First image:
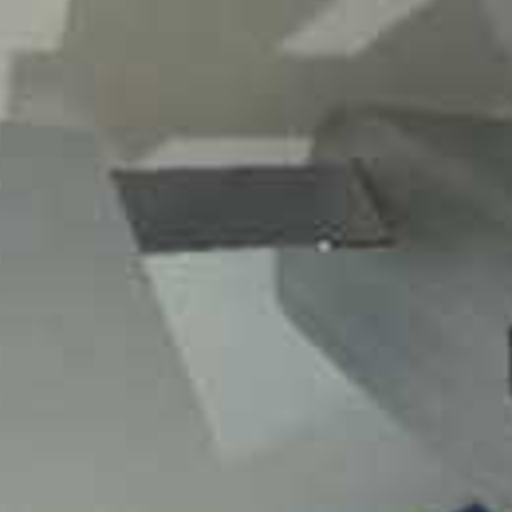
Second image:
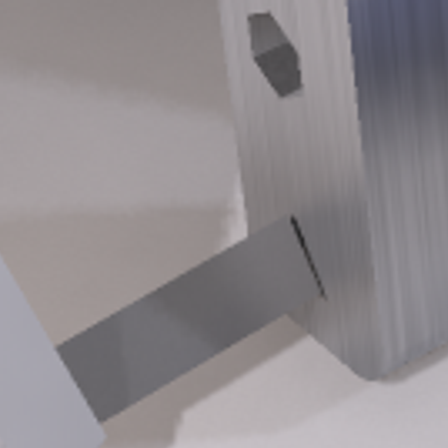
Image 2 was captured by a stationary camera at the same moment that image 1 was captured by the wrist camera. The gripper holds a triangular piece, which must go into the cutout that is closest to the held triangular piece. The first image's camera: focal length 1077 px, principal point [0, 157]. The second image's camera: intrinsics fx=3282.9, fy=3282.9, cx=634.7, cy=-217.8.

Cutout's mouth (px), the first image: [356, 216]
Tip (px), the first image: [358, 215]
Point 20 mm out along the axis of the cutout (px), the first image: [206, 209]
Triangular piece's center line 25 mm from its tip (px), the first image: [162, 225]
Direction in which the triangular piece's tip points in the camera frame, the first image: [0.94, -0.02, 0.35]
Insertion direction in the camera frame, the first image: [0.92, 0.06, 0.38]
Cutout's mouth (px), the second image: [299, 260]
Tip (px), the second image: [291, 254]
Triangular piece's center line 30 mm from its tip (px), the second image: [87, 373]
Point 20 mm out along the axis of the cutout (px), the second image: [156, 332]
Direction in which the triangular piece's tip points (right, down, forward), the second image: [0.72, -0.37, 0.59]
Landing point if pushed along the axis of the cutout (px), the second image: [295, 252]
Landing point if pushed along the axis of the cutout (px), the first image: [362, 215]

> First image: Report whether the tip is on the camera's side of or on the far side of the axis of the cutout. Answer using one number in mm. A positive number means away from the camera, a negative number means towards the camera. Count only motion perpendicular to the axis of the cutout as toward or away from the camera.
-1.1

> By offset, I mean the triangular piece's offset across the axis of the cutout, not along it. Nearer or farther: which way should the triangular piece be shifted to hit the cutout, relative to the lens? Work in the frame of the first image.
Farther

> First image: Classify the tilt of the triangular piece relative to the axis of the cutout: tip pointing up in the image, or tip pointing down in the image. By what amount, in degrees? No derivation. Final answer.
Up, 5°

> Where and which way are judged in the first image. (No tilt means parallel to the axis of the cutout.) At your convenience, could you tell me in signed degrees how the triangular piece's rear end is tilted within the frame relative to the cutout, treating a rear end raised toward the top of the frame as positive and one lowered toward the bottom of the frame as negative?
-5°

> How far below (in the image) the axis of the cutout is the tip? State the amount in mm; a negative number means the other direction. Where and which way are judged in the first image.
-0.1
